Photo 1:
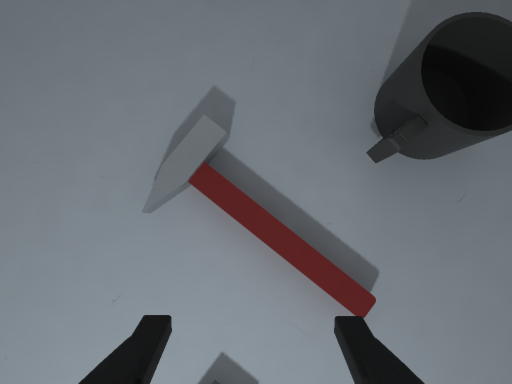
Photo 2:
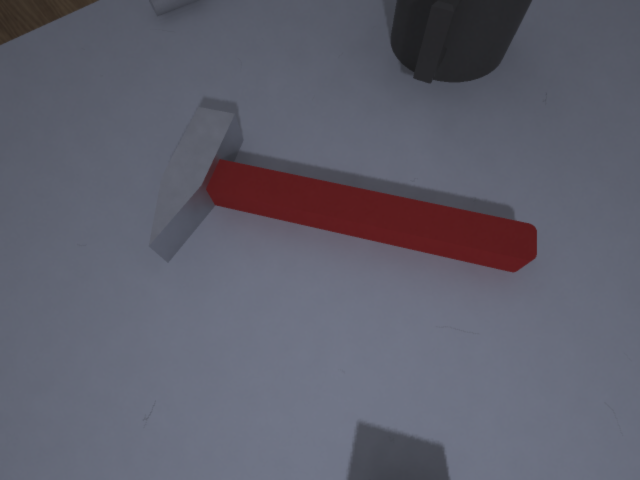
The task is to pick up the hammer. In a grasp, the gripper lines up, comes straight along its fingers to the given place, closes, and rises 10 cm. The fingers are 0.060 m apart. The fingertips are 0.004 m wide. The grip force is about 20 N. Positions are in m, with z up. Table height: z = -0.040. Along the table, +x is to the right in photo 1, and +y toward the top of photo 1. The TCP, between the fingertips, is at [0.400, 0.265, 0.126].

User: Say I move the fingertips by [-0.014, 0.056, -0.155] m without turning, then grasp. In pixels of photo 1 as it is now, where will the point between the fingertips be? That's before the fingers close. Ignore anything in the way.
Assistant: [236, 201]

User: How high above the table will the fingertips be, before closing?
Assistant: 0.010 m

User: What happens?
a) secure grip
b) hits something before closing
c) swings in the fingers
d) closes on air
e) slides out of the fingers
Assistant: c

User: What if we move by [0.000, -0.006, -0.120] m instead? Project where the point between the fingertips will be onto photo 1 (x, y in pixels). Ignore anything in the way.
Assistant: [253, 284]
